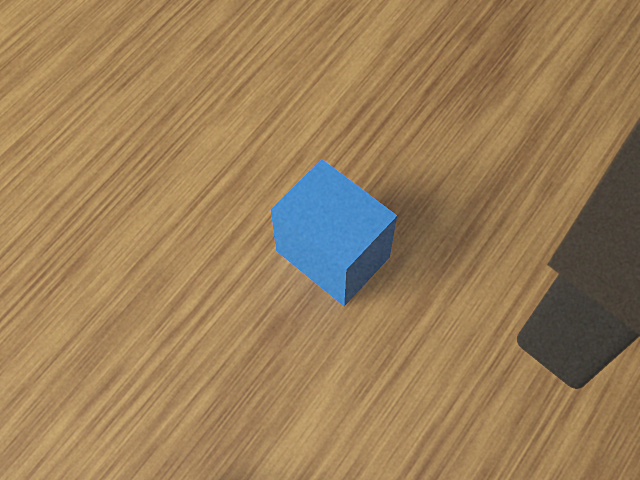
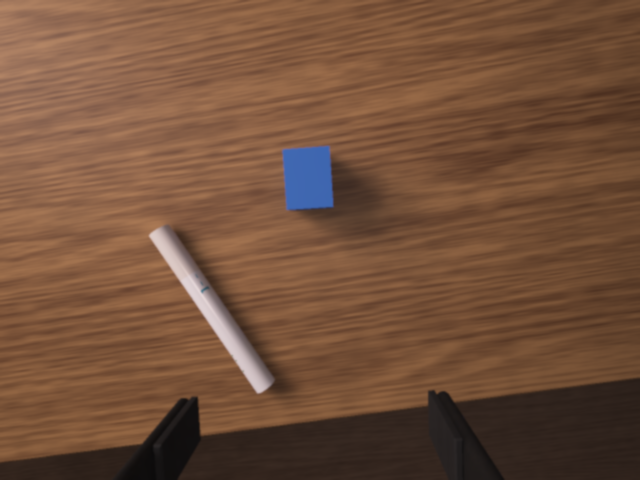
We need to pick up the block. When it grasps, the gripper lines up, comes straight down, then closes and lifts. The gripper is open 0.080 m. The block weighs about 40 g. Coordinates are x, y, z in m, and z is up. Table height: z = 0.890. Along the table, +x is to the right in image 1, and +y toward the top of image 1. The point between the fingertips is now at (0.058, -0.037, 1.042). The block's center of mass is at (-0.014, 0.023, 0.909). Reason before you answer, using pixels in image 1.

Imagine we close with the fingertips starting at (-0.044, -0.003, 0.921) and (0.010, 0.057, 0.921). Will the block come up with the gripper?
Open fingertips: (256, 283) and (391, 149)
Their height above the table: 0.031 m
Way in: clear.
The fingers overlap it by 0.008 m from their tips.
Width at the pads: 0.029 m
Once gripped, the pads press on it head-on.
Weight: about 40 g
Center of mass: (333, 234), 0.004 m horizontally from the middle of where it's gripped
The pads can hold that.
Answer: Yes.
